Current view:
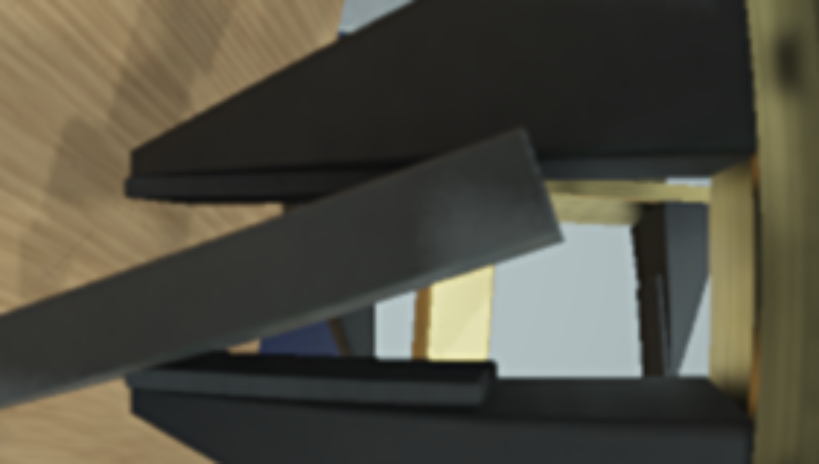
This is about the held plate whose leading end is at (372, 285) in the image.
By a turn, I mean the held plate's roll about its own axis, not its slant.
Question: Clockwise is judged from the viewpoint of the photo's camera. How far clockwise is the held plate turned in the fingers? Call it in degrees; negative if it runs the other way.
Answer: -18
